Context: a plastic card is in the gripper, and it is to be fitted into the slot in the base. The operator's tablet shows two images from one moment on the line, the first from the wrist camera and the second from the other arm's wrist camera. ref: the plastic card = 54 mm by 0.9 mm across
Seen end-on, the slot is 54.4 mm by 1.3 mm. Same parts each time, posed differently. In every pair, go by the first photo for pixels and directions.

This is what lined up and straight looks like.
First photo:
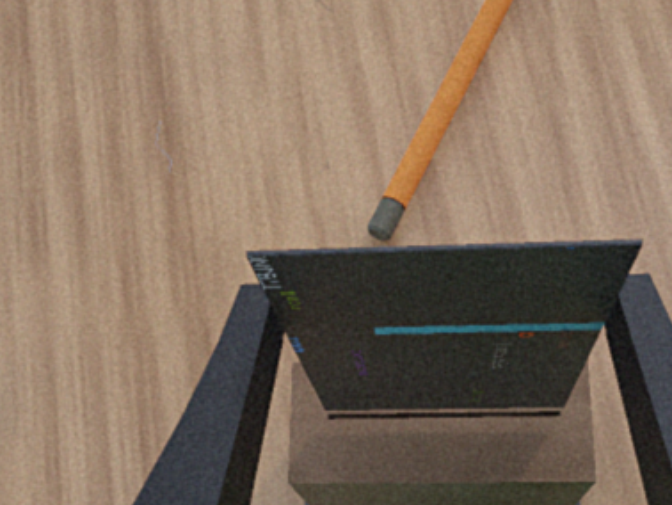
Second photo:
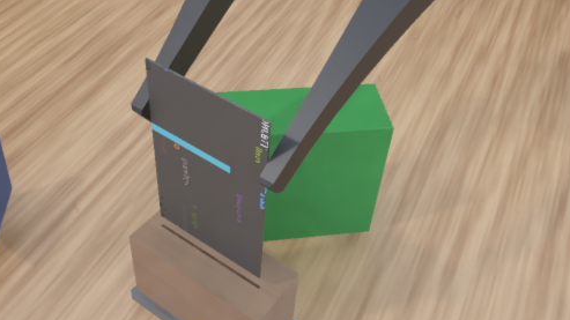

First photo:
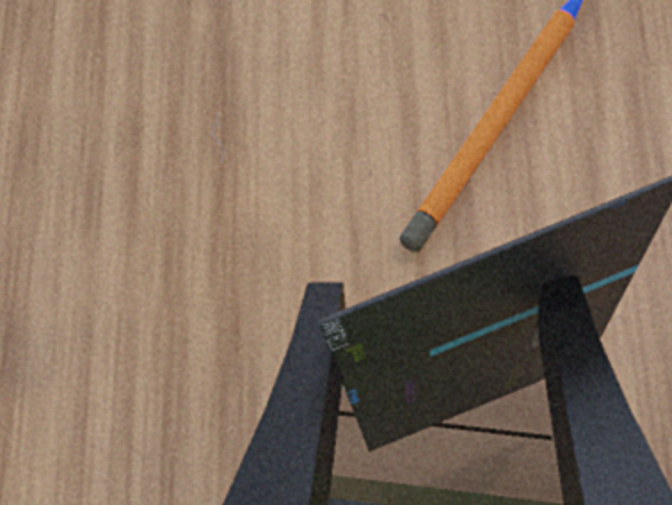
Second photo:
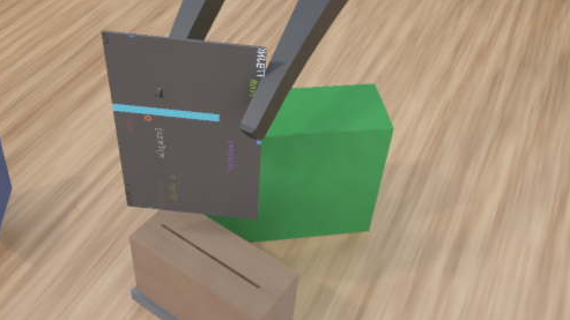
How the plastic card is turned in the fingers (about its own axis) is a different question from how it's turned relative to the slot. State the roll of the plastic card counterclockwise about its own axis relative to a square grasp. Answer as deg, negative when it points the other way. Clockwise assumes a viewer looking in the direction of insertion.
22

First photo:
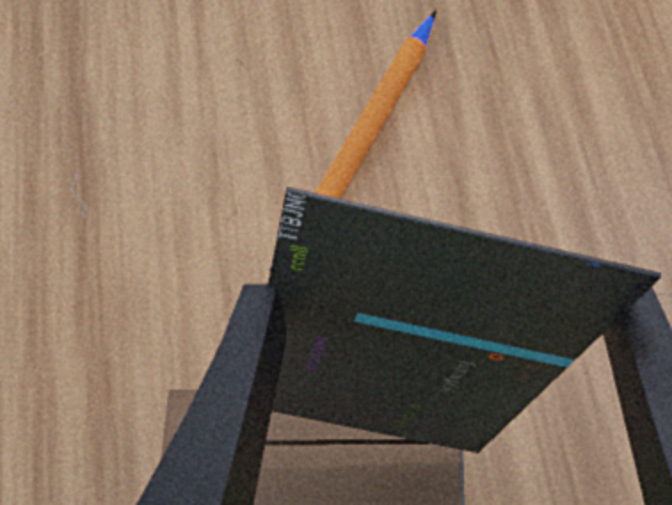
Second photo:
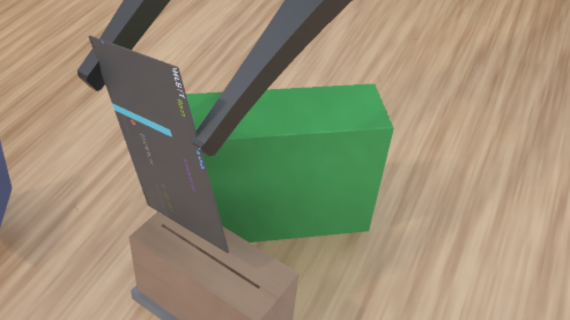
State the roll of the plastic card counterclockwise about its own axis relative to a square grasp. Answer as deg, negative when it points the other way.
-7

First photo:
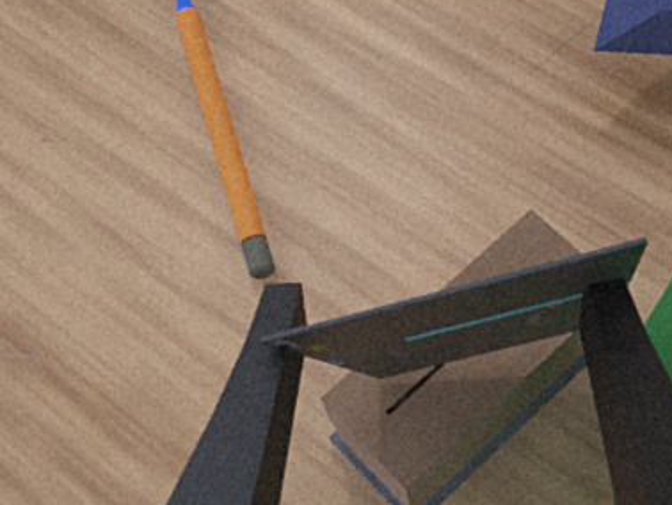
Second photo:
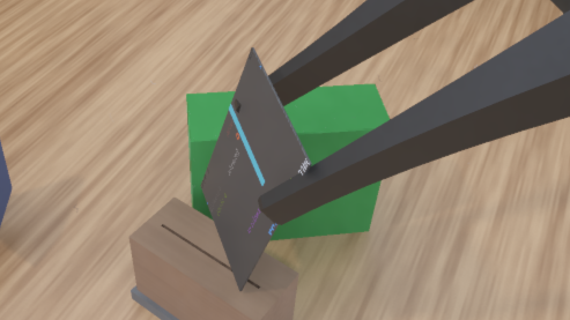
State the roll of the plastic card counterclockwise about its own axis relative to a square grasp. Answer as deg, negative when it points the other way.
12

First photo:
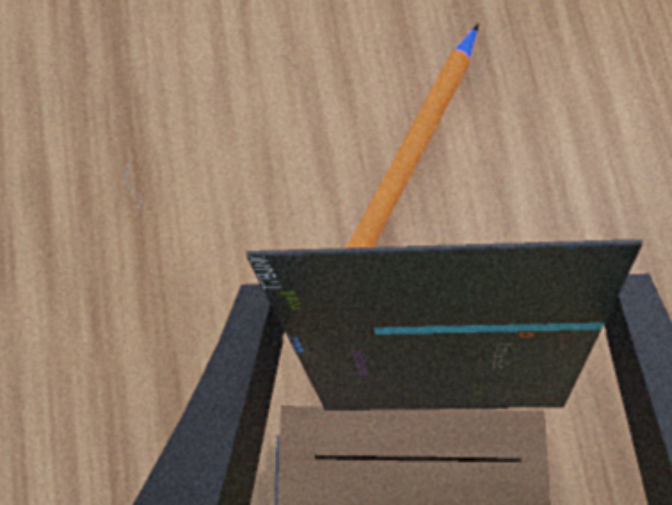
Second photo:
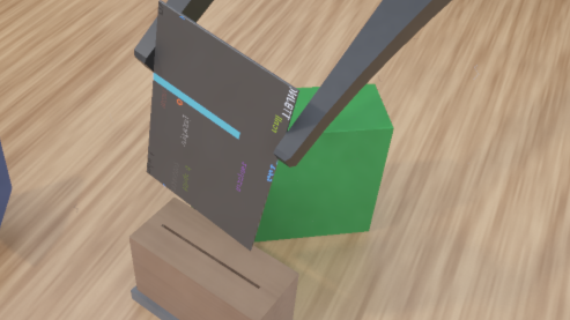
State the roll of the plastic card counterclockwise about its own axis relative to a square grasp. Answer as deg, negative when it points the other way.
0

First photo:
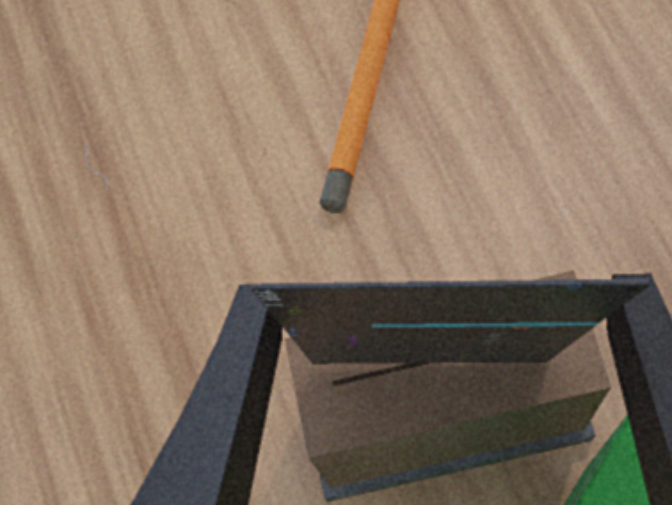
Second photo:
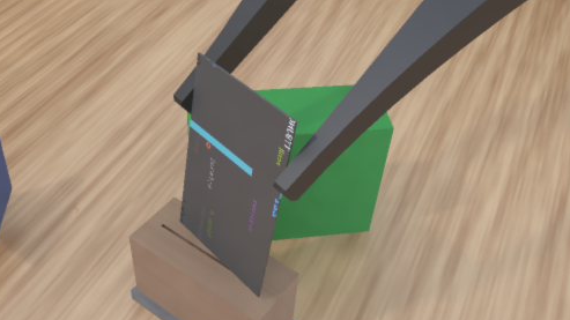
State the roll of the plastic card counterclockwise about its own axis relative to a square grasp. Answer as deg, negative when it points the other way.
0
